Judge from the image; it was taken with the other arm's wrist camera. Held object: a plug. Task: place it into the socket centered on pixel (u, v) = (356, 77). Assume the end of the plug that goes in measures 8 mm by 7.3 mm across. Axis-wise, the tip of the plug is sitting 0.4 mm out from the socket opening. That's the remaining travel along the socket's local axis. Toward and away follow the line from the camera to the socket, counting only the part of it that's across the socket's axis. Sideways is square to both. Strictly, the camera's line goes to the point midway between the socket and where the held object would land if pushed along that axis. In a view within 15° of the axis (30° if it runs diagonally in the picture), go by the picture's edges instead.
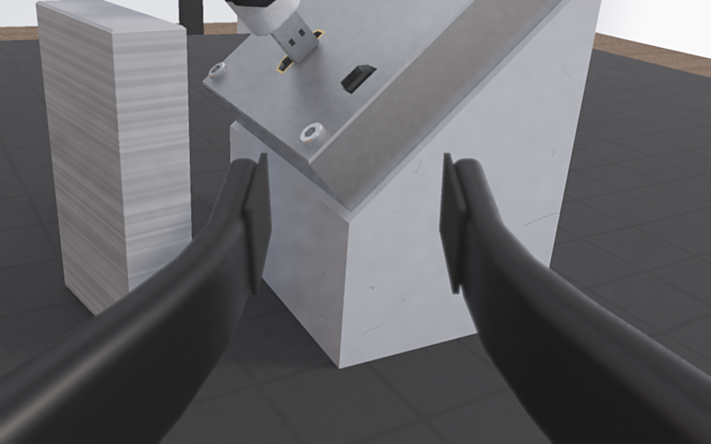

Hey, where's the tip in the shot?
(303, 50)

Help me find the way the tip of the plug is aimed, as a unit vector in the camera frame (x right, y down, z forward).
[0.51, 0.55, 0.65]

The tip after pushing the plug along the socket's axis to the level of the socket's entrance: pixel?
(304, 51)

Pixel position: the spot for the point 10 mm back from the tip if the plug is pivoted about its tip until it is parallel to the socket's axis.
(280, 20)

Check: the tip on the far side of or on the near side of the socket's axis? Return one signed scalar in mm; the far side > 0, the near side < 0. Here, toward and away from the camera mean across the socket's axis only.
28.6

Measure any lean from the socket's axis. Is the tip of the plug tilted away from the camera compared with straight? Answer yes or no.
yes

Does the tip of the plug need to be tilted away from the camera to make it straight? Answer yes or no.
no
